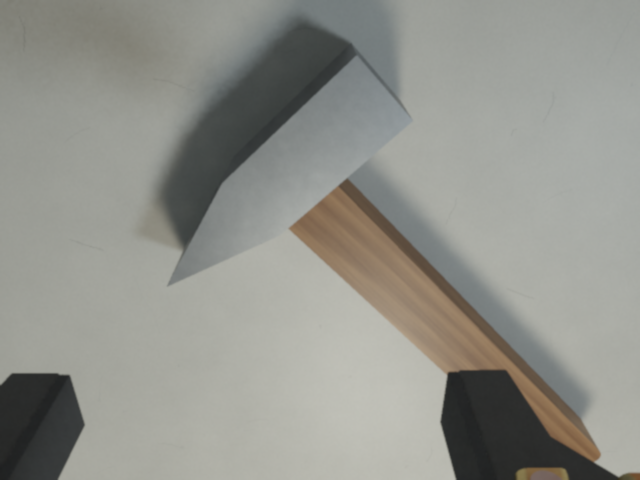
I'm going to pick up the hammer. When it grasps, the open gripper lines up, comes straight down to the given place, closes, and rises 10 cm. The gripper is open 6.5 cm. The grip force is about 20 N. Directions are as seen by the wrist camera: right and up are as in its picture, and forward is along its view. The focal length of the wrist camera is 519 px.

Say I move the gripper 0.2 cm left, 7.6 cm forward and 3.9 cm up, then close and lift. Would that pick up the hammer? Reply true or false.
true

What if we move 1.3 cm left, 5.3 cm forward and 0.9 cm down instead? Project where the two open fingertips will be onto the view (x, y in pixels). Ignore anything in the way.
(120, 373) and (353, 371)
